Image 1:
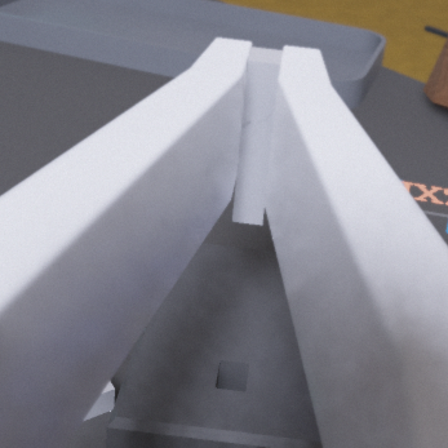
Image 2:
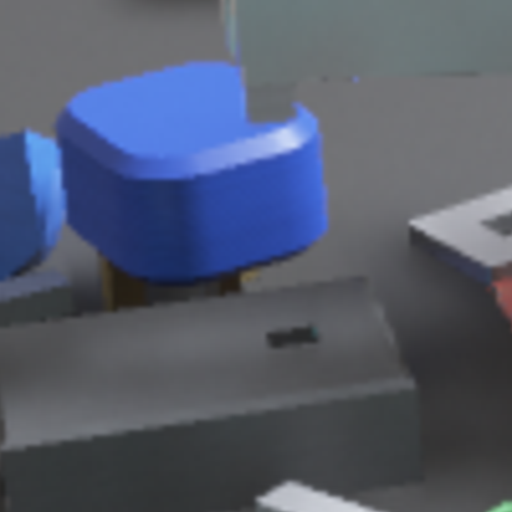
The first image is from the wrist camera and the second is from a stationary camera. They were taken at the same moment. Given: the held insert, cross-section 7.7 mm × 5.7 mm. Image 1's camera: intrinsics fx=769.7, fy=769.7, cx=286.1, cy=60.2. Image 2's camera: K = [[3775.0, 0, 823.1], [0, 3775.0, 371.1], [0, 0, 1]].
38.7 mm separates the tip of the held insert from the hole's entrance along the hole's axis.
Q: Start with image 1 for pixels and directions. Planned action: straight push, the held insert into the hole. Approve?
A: Yes. It's lined up and straight, so push it straight in.
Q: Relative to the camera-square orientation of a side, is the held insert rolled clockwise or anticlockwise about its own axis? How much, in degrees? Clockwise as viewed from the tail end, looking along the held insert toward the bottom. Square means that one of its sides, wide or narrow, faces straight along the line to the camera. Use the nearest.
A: Clockwise, 2°
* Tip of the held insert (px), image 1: x=249, y=212
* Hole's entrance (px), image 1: x=232, y=375
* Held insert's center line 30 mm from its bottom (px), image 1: x=264, y=67
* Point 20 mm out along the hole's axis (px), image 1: x=241, y=295
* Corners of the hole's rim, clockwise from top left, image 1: x=220, y=360, x=249, y=363, x=245, y=391, x=215, y=388
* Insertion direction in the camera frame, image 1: [-0.11, 0.94, 0.33]
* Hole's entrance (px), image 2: x=293, y=337
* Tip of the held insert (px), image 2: x=269, y=116
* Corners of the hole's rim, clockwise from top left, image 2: x=264, y=332, x=315, y=325, x=321, y=341, x=270, y=348
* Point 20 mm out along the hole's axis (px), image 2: x=281, y=224
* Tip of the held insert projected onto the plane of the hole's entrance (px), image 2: x=292, y=337
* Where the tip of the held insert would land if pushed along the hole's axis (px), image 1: x=232, y=374
